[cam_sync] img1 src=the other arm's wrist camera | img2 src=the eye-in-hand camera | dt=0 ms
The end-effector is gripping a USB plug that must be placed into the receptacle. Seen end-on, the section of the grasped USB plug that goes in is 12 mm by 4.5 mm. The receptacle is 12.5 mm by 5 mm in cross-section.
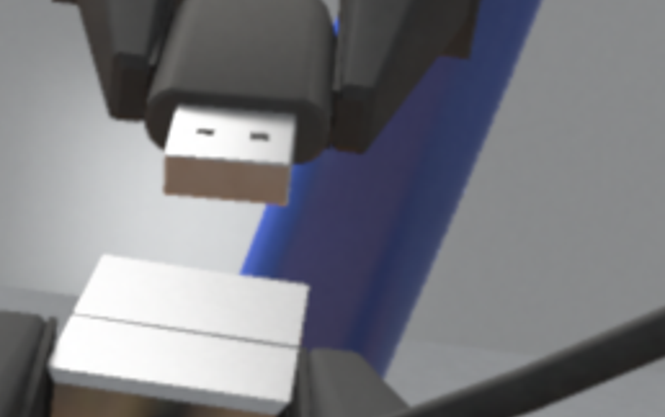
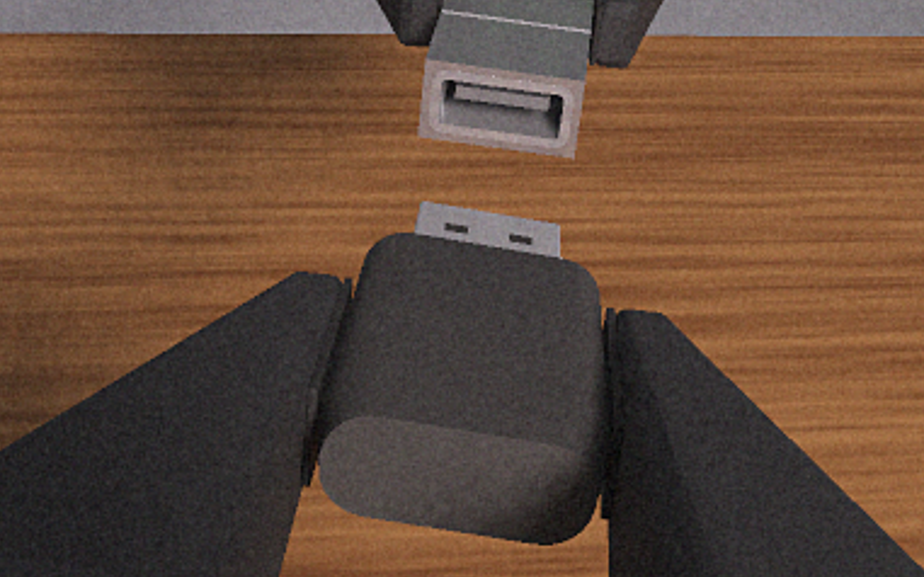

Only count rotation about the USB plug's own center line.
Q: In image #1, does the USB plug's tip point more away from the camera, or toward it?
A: toward
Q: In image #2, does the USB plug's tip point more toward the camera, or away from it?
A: away
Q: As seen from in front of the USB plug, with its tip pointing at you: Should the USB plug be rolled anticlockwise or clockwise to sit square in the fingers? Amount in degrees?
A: clockwise, 3 deg
